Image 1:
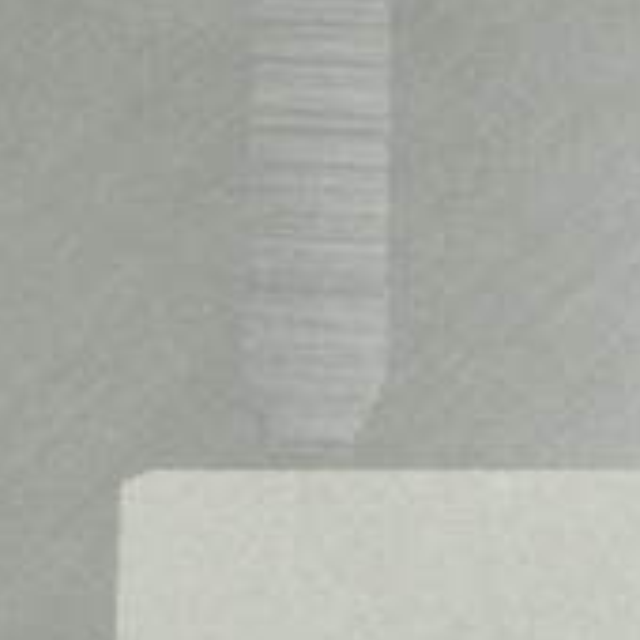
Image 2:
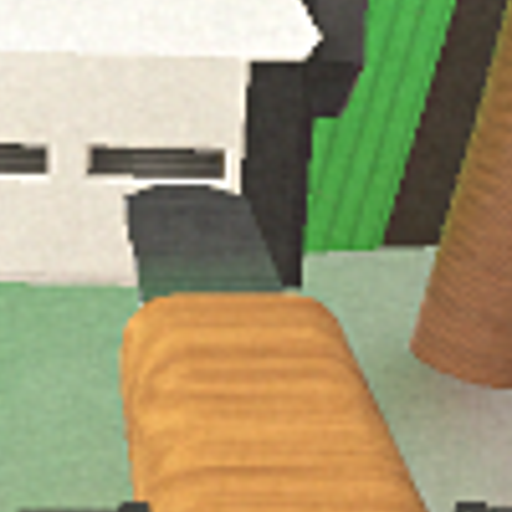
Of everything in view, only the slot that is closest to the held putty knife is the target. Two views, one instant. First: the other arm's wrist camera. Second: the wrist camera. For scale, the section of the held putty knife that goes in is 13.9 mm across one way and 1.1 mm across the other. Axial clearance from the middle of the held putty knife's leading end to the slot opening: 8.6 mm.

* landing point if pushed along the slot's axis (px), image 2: (174, 165)
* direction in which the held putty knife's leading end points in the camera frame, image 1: [-0.03, 0.95, -0.30]
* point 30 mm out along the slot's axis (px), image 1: (330, 264)
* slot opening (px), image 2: (157, 165)
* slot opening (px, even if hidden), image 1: (335, 535)
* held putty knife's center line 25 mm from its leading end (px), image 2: (194, 234)
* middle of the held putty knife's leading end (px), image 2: (180, 187)
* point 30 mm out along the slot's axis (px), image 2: (178, 246)
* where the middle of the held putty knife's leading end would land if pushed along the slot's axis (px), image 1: (313, 535)
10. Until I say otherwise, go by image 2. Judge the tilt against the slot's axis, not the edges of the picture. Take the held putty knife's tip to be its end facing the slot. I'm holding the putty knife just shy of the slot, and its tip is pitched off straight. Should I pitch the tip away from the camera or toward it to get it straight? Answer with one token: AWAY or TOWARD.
TOWARD
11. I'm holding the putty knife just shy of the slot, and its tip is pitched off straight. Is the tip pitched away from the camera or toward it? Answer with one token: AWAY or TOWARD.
AWAY
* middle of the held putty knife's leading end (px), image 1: (312, 454)
